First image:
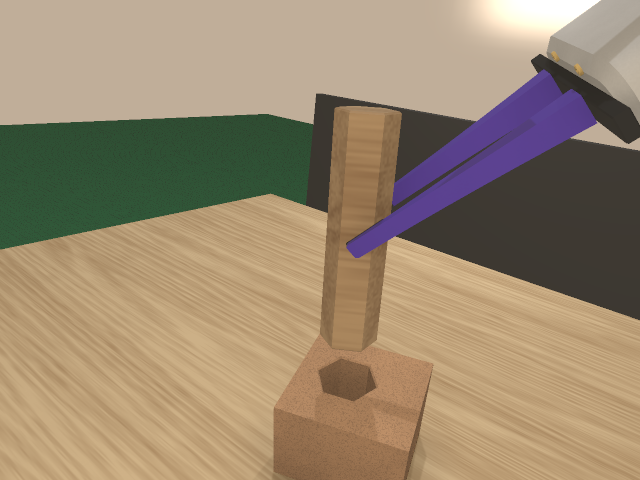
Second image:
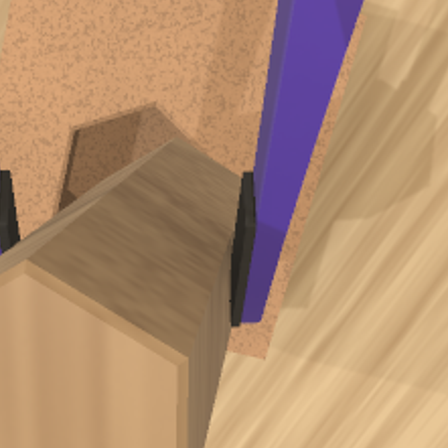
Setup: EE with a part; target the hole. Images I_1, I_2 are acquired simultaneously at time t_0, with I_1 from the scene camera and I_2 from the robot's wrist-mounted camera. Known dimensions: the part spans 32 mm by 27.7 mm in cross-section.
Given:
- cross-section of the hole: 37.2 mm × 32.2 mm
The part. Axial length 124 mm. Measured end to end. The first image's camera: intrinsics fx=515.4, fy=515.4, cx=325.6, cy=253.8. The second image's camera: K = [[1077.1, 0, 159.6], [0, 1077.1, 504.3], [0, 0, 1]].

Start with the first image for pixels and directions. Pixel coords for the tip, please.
(348, 338)

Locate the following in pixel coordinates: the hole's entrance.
(347, 377)

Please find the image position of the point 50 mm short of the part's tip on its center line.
(355, 255)

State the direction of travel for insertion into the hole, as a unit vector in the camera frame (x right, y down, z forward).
[-0.06, 0.87, 0.49]

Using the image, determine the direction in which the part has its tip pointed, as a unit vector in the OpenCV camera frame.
[-0.06, 0.93, 0.36]

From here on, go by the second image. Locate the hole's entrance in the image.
(135, 191)

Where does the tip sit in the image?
(176, 222)

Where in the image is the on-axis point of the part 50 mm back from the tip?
(142, 274)

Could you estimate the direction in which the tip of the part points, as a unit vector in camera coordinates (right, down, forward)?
[0.12, -0.40, 0.91]

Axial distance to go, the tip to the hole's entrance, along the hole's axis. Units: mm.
36.2 mm

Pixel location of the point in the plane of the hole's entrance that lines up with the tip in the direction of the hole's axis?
(169, 198)

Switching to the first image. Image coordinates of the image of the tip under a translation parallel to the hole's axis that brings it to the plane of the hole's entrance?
(343, 386)

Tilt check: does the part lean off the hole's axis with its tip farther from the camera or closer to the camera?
Closer

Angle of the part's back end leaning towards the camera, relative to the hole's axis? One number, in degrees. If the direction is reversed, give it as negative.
-8

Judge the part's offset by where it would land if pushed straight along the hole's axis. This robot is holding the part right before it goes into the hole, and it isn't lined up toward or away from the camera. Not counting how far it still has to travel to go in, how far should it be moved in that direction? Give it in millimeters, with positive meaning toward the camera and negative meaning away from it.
-7.6 mm

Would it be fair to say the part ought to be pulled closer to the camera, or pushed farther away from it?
pushed

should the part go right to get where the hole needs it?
yes

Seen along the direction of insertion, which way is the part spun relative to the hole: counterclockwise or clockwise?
It's spun counterclockwise.

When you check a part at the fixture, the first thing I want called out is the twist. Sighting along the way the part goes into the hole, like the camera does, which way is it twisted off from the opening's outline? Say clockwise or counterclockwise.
counterclockwise

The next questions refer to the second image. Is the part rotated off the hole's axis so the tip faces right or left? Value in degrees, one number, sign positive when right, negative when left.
8
